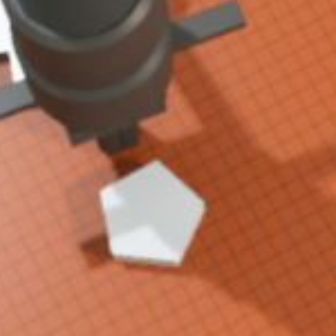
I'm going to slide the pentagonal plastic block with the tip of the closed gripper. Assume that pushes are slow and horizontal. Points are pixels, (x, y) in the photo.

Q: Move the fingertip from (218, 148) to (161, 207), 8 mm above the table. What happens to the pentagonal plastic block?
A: It slides along with almost no turn.
